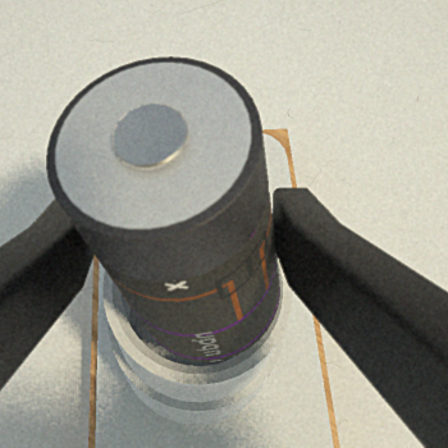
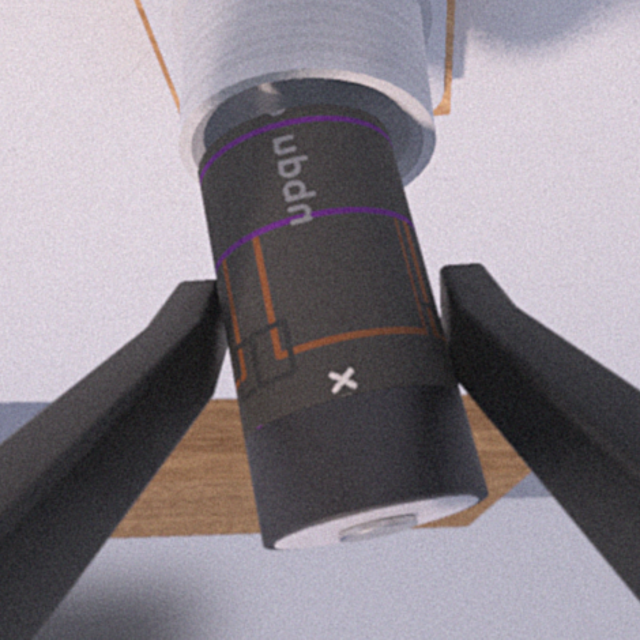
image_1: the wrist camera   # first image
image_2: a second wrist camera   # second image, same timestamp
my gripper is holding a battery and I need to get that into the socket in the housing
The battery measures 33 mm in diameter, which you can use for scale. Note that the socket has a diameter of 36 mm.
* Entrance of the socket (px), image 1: (197, 283)
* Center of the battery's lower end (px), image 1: (207, 287)
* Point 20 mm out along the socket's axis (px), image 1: (197, 253)
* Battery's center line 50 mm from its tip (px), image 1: (165, 175)
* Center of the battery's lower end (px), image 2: (294, 159)
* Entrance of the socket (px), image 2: (308, 151)
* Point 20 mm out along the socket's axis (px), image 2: (312, 253)
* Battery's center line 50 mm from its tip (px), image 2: (359, 448)
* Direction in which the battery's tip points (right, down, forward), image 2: [-0.21, -0.89, 0.40]
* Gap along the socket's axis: 2.7 mm
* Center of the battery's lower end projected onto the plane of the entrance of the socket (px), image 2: (293, 145)
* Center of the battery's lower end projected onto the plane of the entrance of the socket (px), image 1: (207, 291)

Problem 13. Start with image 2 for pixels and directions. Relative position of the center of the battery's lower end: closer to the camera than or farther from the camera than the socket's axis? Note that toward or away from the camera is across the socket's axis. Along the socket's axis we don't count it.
Closer

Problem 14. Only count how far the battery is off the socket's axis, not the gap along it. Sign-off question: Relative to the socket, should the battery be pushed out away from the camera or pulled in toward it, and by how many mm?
Out away from the camera, 1.8 mm

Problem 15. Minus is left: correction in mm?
2.4 mm

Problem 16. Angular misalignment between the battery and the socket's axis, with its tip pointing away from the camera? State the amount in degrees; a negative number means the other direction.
-4

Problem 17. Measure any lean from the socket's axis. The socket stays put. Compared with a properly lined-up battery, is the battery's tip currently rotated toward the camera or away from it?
The tip is rotated 4° toward the camera.

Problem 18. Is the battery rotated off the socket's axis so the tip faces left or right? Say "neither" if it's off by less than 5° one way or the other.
Left

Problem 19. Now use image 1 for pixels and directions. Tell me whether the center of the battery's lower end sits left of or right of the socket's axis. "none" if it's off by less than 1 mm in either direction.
Right

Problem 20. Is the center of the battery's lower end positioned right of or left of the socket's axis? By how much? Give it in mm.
Right, 2.4 mm
